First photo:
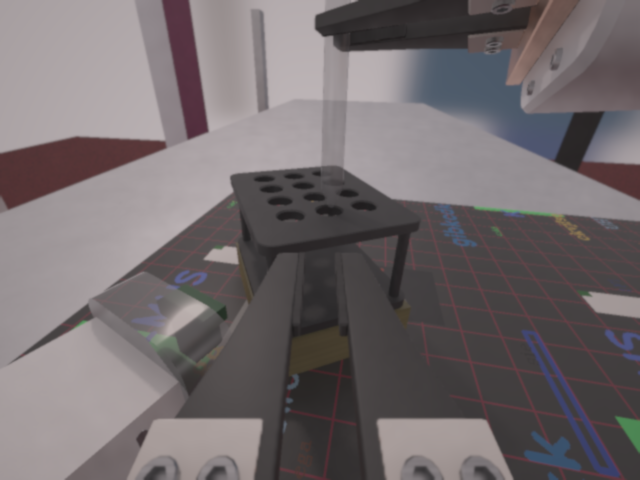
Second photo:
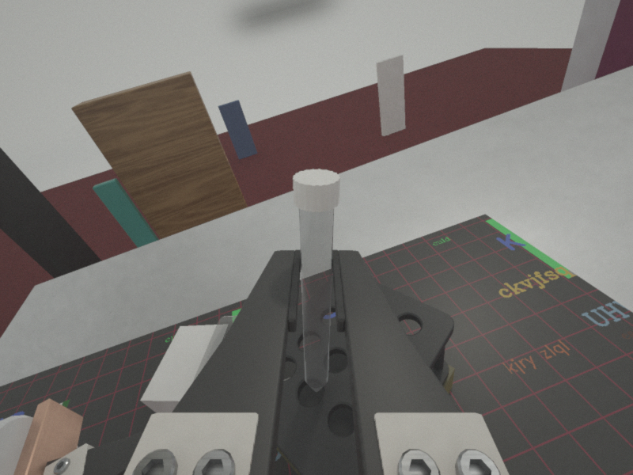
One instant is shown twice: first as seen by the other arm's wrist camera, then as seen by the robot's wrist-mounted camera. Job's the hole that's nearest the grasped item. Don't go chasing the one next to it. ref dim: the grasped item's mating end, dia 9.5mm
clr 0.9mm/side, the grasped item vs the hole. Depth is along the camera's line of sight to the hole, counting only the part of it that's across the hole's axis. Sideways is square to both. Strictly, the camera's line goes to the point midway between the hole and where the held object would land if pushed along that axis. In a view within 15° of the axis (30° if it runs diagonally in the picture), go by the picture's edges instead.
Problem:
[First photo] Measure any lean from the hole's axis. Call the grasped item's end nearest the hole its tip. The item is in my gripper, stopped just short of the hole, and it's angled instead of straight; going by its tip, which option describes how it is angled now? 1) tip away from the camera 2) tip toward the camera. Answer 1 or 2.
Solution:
2
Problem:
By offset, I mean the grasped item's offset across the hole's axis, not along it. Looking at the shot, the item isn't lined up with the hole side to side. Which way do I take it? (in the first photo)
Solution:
Left
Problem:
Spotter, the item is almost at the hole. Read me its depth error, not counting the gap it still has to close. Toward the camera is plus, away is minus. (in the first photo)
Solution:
-2.8 mm
